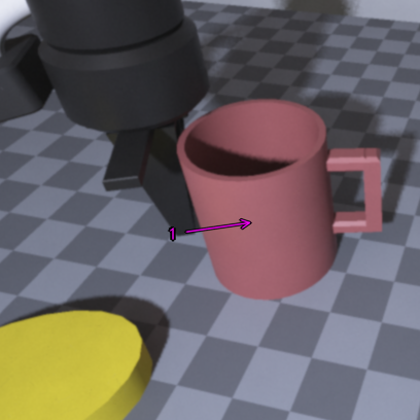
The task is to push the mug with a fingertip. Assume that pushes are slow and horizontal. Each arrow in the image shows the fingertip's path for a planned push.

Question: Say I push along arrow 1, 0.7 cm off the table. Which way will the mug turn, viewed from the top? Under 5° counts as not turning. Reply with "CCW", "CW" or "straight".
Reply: CW
